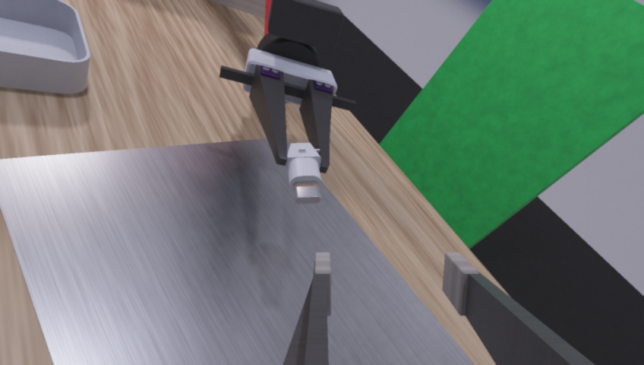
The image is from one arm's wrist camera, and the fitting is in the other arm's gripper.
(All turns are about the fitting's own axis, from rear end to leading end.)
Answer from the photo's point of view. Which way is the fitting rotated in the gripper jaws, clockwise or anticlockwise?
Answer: anticlockwise
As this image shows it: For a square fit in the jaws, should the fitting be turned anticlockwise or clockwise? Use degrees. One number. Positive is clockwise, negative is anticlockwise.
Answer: +16
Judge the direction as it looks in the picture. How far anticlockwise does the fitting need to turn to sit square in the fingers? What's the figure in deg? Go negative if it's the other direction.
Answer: -16
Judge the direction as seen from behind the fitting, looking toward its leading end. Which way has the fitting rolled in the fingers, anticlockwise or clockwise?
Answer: clockwise
